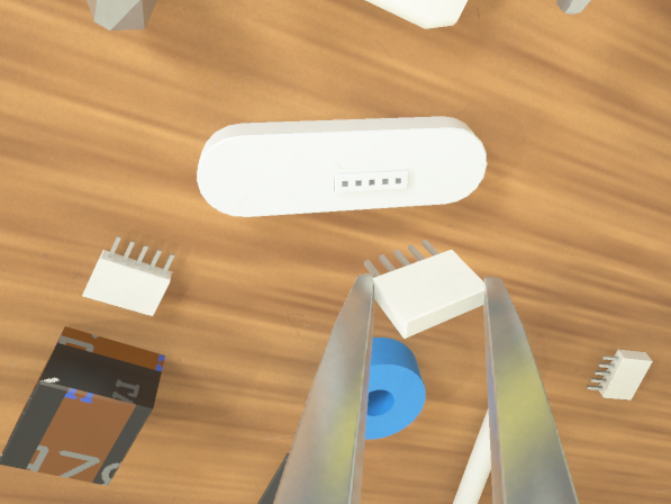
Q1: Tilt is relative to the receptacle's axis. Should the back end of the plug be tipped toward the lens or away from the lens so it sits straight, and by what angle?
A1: Toward the lens, 12.5°

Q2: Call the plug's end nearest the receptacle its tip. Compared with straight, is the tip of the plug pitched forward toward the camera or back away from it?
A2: The tip is pitched forward toward the camera.

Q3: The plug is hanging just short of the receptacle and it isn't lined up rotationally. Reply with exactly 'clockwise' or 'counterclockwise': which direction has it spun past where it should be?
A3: counterclockwise

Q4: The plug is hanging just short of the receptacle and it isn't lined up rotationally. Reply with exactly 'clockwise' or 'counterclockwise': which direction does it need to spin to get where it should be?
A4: clockwise

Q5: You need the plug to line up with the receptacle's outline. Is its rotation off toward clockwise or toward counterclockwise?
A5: It's off toward counterclockwise.

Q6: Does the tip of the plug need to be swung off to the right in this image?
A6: Yes.

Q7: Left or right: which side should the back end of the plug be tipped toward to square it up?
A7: Left
